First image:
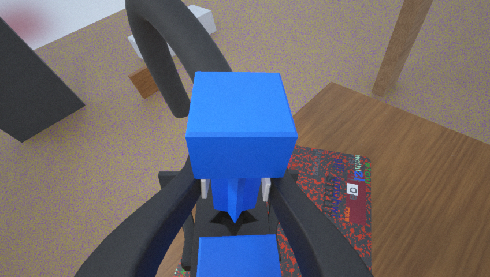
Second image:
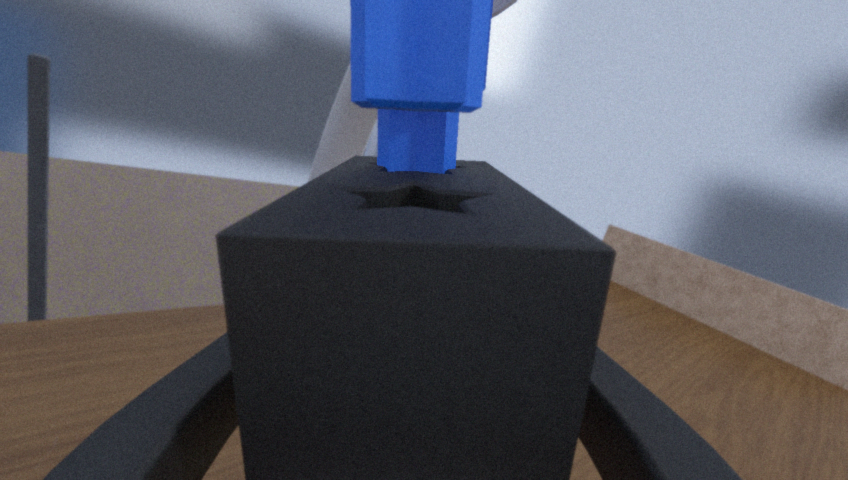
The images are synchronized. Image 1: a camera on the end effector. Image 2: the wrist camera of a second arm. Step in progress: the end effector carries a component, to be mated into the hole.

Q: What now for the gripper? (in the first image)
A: It's lined up and straight, so guide it straight in.
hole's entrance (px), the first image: [233, 213]
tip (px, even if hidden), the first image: [234, 203]
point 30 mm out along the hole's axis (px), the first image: [235, 191]
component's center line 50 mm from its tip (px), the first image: [237, 154]
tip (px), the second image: [415, 110]
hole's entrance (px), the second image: [412, 195]
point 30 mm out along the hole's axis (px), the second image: [419, 16]
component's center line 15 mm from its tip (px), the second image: [419, 14]
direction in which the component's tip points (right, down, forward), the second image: [-0.04, 0.96, 0.29]
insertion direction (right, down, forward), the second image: [-0.04, 0.95, 0.30]
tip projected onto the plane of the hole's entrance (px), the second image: [412, 195]
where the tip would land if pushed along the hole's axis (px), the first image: [233, 213]
